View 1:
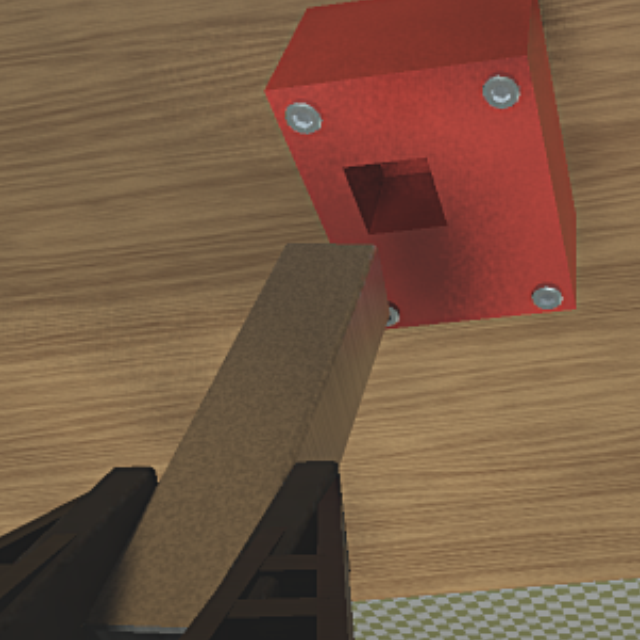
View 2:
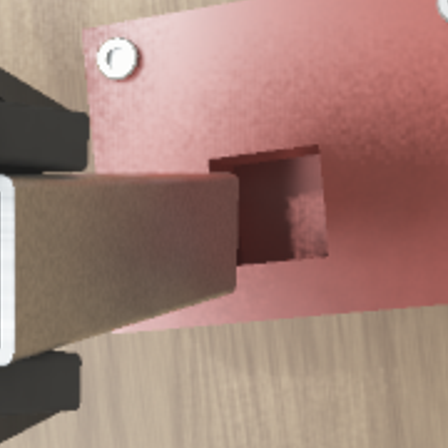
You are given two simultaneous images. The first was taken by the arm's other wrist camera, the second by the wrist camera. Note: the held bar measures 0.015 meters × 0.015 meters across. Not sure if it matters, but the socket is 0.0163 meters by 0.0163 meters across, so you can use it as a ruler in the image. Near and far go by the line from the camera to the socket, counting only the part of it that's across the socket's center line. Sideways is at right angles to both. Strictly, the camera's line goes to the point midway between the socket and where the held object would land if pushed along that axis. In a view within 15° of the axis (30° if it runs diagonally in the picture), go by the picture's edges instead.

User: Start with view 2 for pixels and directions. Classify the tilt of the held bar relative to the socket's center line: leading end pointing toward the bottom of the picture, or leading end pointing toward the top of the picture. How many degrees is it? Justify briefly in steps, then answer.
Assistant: Leading end at x=179, y=233
50 mm back along its center line: x=9, y=257
If it were straight, that would be at x=49, y=233
The difference has a component of 24.0 px toward the bottom of the picture
At about 11.02 px/mm, that's 24.0 / 11.02 = 2.2 mm
Its tail end leans asin(2.2 / 50) = 3° that way, so its leading end points toward the top of the picture
=> 3° up
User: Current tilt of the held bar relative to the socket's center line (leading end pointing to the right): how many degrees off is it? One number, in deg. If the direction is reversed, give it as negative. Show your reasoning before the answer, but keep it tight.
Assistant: Leading end at x=179, y=233
50 mm back along its center line: x=9, y=257
If it were straight, that would be at x=49, y=233
The difference has a component of 40.1 px to the left
At about 10.32 px/mm, that's 40.1 / 10.32 = 3.9 mm
Its tail end leans asin(3.9 / 50) = 4° that way, so its leading end points to the right
=> 4
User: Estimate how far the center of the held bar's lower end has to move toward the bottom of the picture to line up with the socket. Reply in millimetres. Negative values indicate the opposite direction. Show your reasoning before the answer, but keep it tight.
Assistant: Leading end at x=179, y=233, socket at x=267, y=207
Gap along the axis ≈ 30.6 mm
Pushed straight in, it lands at x=227, y=233
Its miss has a component of 25.9 px toward the bottom of the picture
Scale that way ≈ 6.81 px/mm
Offset = 25.9 / 6.81 = 3.8 mm
=> -3.8
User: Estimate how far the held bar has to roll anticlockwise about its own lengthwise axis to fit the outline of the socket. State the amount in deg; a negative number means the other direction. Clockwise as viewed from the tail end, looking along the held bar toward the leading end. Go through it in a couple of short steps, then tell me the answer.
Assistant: Across its leading end, its midline runs from x=178, y=292 to x=180, y=173
Matched to the socket, that would run from x=185, y=292 to x=172, y=173
So it's rolled about 8° clockwise
=> 8
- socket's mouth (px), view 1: x=396, y=197
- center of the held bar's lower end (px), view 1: x=338, y=281
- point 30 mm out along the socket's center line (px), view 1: x=369, y=304
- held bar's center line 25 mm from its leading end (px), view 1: x=292, y=390
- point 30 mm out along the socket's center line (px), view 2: x=226, y=202
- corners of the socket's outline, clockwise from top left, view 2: x=207, y=159, x=318, y=144, x=329, y=256, x=218, y=268
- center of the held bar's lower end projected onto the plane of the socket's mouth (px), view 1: x=371, y=173
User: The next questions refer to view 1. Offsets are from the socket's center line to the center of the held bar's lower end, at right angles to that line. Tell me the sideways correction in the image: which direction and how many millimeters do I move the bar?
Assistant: Right, 5.7 mm
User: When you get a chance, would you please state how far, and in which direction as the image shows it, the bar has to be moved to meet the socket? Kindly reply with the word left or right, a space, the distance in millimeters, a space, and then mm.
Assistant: right 5.7 mm
